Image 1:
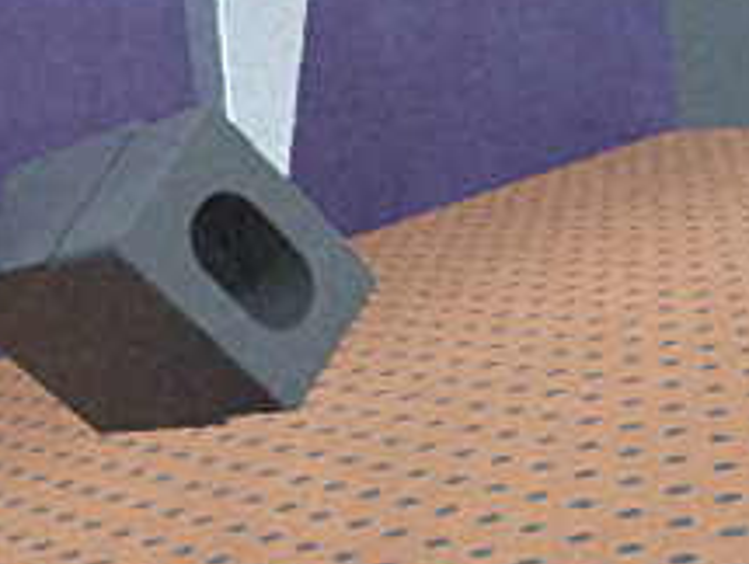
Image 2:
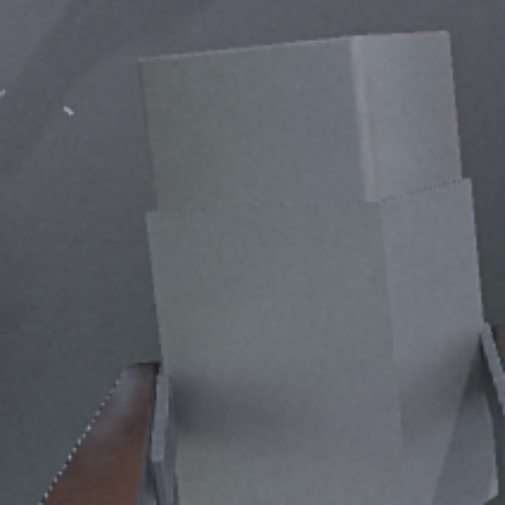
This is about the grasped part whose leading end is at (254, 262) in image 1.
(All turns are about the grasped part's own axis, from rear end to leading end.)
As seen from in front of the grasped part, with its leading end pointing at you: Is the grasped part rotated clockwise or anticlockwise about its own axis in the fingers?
clockwise

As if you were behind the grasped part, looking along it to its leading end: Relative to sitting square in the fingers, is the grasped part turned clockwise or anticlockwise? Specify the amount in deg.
31.9 degrees anticlockwise
